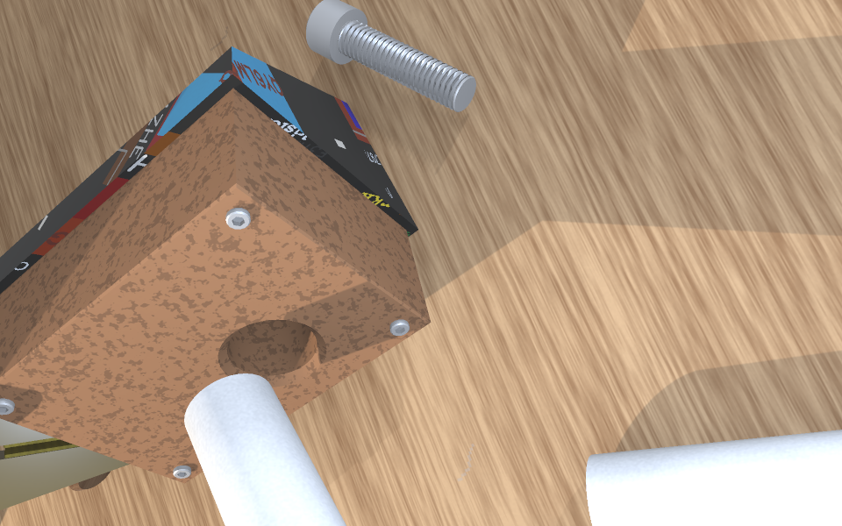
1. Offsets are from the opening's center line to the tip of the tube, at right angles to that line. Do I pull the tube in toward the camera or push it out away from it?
Pull it in toward the camera, 4.1 mm.

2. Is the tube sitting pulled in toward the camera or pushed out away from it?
Pushed out away from the camera, 4.1 mm.

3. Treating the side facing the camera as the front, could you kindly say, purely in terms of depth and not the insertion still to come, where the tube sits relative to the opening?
Behind it

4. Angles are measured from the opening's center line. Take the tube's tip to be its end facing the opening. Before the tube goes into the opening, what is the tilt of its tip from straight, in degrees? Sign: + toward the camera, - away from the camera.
-7°

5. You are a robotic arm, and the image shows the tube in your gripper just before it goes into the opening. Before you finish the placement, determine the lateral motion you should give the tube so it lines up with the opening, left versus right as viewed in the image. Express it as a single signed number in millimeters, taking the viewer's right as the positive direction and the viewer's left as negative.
+10.0 mm

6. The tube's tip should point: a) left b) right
b
